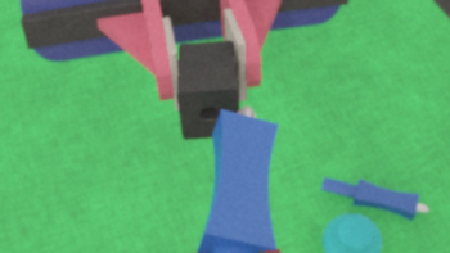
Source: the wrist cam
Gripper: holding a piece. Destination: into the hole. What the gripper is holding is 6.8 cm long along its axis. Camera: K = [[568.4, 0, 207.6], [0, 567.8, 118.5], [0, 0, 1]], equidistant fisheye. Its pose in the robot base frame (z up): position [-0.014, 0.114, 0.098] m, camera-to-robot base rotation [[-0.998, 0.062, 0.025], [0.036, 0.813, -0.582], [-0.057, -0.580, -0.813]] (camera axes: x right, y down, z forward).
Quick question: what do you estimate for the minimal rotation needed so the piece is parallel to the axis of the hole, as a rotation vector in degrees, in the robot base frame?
[0, -2, 7]

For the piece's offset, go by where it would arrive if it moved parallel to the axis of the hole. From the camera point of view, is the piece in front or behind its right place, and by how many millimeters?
In front, 1 mm

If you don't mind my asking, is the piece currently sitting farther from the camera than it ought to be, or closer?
closer

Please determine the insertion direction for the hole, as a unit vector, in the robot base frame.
[0.00, -0.97, -0.26]

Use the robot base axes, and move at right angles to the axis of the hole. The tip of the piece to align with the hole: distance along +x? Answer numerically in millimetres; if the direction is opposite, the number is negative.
10

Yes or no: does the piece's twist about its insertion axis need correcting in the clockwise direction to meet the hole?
No

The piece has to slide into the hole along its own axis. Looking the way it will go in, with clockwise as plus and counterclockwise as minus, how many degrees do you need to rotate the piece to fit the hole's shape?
-18°

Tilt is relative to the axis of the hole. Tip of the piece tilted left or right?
Right

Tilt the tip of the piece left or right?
Left

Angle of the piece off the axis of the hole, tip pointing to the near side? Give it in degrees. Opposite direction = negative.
0
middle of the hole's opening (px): [209, 115]
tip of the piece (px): [246, 109]
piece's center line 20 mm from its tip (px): [242, 162]
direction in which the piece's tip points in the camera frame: [0.10, -0.64, 0.76]
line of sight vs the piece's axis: 39 deg
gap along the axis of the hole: 0 mm
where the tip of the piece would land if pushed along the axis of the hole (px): [246, 108]
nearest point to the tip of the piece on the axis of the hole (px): [209, 116]
